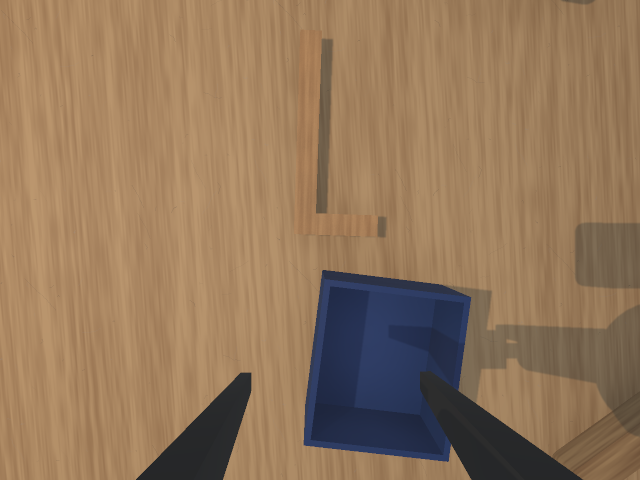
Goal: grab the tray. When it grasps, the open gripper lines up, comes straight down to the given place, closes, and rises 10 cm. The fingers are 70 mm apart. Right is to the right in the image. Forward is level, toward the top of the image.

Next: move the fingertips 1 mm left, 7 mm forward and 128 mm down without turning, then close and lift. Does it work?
Yes.
